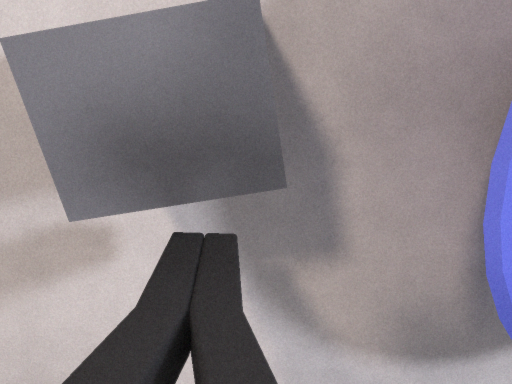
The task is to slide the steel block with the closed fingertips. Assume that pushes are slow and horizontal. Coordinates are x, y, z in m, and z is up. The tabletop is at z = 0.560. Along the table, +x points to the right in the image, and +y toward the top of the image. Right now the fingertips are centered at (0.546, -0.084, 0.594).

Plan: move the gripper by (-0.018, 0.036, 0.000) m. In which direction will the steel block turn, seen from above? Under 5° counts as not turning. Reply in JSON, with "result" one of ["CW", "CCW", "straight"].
{"result": "CW"}

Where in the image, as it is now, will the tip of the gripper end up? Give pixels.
(116, 114)

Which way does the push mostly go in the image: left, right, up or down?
up
